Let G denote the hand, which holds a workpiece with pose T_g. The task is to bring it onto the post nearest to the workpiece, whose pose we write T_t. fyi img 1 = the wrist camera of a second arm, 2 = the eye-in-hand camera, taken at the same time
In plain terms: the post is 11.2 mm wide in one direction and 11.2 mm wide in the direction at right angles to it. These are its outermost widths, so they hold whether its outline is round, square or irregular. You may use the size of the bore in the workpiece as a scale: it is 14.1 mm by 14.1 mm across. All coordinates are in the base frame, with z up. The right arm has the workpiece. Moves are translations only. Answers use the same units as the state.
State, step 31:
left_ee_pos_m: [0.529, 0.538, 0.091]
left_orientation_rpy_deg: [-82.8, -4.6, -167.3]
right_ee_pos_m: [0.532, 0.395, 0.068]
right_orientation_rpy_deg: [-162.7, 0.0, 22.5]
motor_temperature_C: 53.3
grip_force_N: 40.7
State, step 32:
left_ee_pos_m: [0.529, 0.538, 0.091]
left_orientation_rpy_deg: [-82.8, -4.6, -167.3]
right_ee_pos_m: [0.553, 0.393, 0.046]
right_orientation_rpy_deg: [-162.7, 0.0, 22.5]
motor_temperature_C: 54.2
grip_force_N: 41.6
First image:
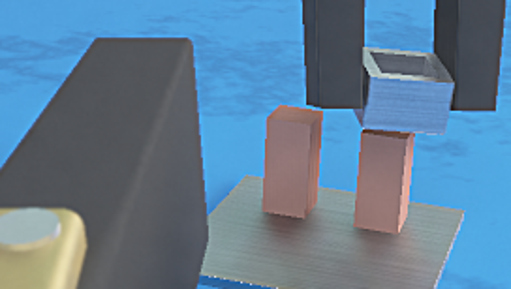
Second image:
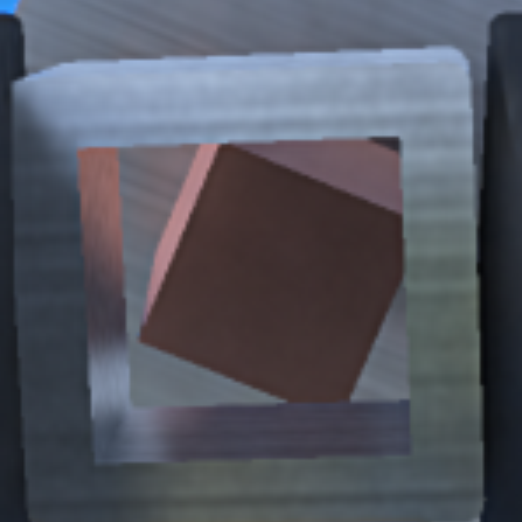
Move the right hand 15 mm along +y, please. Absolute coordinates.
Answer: [0.553, 0.408, 0.046]
